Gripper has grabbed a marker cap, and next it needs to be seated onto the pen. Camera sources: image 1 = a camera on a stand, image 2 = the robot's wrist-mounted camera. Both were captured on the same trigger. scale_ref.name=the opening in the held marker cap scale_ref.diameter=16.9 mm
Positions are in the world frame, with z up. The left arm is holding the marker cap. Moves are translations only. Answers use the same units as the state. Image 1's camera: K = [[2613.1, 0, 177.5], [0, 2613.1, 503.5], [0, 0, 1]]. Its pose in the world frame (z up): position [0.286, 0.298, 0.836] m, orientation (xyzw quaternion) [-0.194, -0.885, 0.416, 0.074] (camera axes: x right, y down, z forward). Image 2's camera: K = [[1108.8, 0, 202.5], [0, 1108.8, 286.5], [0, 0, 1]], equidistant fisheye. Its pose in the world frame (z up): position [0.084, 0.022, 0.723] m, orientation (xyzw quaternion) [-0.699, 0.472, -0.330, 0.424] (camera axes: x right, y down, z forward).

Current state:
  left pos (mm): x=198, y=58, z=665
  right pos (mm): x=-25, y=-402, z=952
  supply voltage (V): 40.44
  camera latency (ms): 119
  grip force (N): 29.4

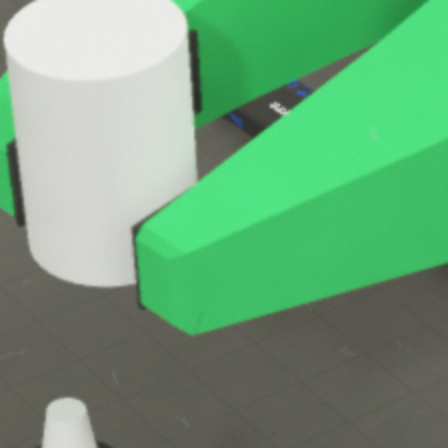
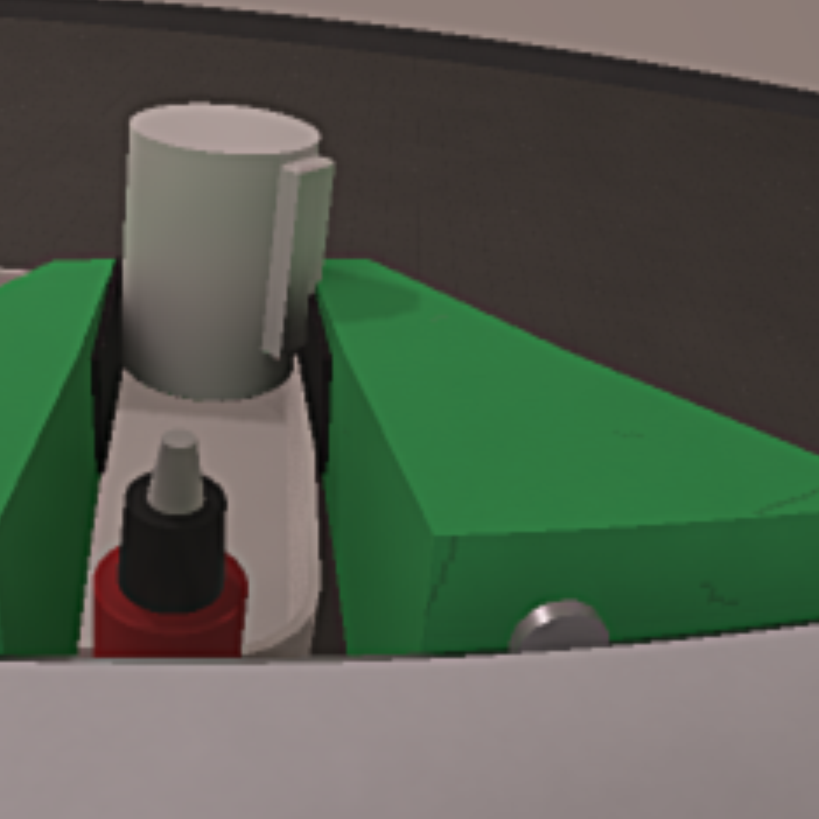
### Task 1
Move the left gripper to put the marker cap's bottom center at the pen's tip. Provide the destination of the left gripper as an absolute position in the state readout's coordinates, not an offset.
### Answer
x=208, y=64, z=647
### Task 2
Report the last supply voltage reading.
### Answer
40.44 V
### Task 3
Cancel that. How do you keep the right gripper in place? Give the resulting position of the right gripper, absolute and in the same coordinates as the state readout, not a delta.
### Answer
x=-25, y=-402, z=952
